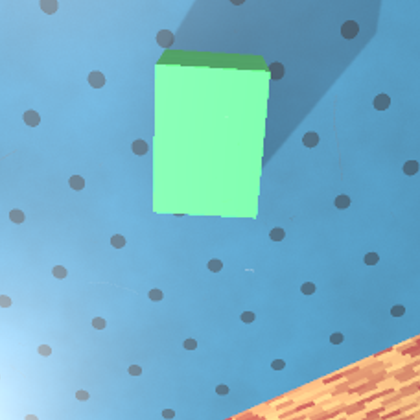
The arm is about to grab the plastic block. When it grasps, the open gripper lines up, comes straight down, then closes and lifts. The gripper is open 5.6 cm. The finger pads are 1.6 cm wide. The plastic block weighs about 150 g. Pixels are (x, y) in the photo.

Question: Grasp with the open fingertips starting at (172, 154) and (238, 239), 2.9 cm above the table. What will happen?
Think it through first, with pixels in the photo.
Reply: Way in: a finger hits the plastic block at (154, 174).
Answer: A finger hits the plastic block on the way in.
